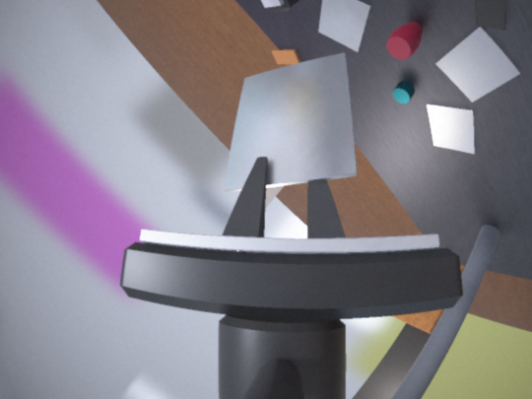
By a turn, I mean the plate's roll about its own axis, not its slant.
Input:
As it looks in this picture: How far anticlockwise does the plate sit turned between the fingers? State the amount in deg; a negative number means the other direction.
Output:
17

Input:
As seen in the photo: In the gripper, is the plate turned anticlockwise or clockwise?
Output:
anticlockwise

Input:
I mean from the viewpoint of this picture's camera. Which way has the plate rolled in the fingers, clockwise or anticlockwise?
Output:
anticlockwise
